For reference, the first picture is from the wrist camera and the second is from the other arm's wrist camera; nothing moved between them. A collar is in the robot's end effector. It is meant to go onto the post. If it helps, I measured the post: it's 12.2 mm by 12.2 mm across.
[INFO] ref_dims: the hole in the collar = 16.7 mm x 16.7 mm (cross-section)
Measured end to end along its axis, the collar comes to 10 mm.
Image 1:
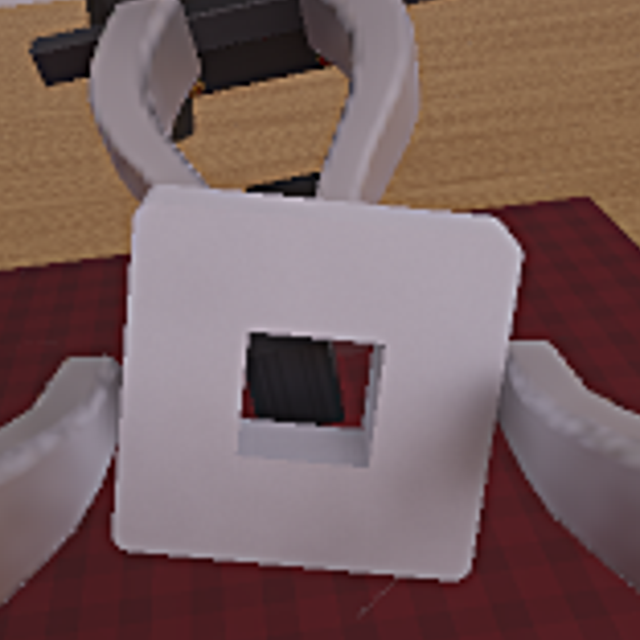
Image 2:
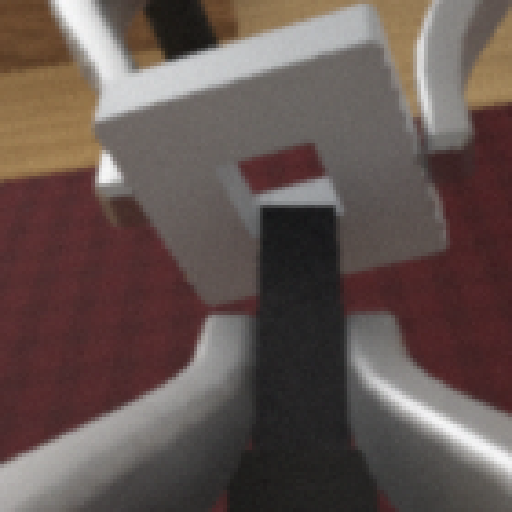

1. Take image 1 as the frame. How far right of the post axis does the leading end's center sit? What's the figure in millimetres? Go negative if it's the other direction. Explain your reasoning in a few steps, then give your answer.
Leading end at [307, 367], post at [293, 390]
Gap along the axis ≈ 4.5 mm
Pushed straight on, it lands at [307, 354]
Its miss has a component of 14.5 px right
Scale that way ≈ 7.18 px/mm
Offset = 14.5 / 7.18 = 2.0 mm
Answer: 2.0
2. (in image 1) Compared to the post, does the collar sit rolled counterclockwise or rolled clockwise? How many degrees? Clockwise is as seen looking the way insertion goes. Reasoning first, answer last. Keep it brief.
Across its leading end, its midline runs from [134, 350] to [479, 383]
Matched to the post, that would run from [140, 401] to [478, 332]
So it's rolled about 18° clockwise
Answer: Clockwise, 18°
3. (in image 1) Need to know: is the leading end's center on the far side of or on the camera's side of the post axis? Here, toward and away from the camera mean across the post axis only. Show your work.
Image 1: leading end at [307, 367], post at [293, 390]
Image 2: leading end at [280, 191], post at [299, 231]
Let g be the gap along the axis, d the offset away from image 1's camera, and s the offset to the right in image 1
s ≈ 2.0 mm
In image 1 it looks -3.0 mm out along the axis: 0.41 g + 0.91 d - 0.02 s = -3.0
In image 2 it looks 6.5 mm out along the axis: 0.72 g - 0.68 d - 0.13 s = 6.5
Solving: g = 4.4 mm, d = -5.2 mm
Answer: Camera's side
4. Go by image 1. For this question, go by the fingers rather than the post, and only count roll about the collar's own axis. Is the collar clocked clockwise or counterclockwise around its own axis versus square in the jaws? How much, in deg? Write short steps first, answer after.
Across its leading end, its midline runs from [134, 350] to [479, 383]
Square in the fingers, that would run from [135, 374] to [481, 360]
So it's rolled about 8° clockwise
Answer: Clockwise, 8°
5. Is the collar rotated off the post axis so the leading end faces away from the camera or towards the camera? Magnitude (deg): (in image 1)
0°
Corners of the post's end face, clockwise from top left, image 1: [241, 358], [327, 341], [345, 420], [261, 437]
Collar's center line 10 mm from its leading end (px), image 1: [309, 399]
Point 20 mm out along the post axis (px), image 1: [295, 459]
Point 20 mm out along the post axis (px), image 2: [297, 152]
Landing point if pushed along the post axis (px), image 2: [280, 210]
